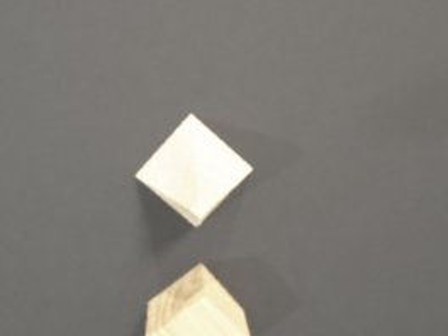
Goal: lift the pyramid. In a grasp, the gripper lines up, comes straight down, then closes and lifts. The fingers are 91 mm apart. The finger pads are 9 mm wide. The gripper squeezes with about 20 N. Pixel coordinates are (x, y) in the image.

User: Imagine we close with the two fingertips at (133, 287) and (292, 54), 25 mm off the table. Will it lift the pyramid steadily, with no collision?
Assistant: Yes
